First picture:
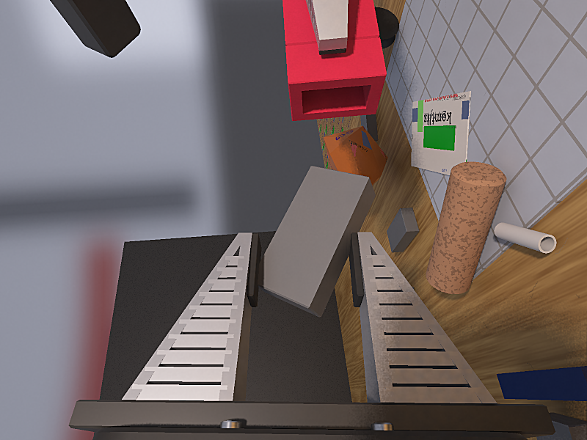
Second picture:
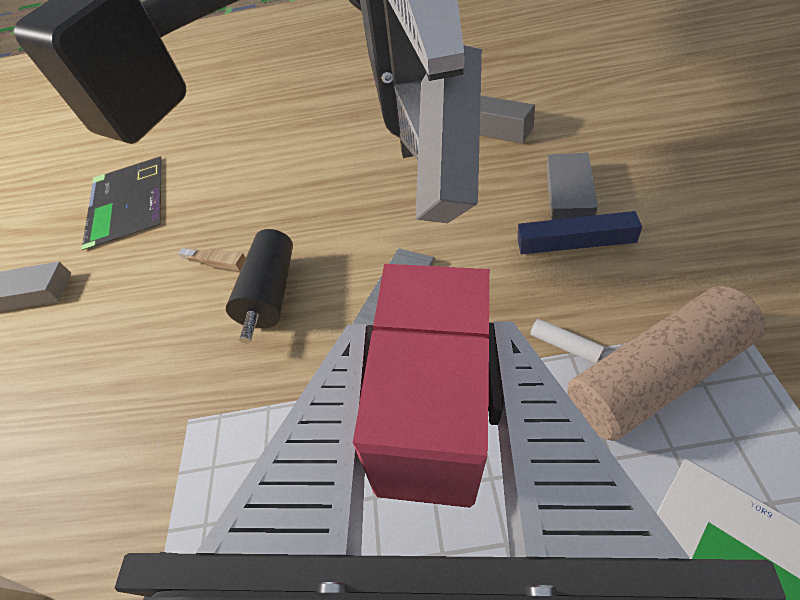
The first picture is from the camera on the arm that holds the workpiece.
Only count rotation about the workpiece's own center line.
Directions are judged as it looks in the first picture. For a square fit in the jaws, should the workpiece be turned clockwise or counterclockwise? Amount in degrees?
Clockwise, 22°
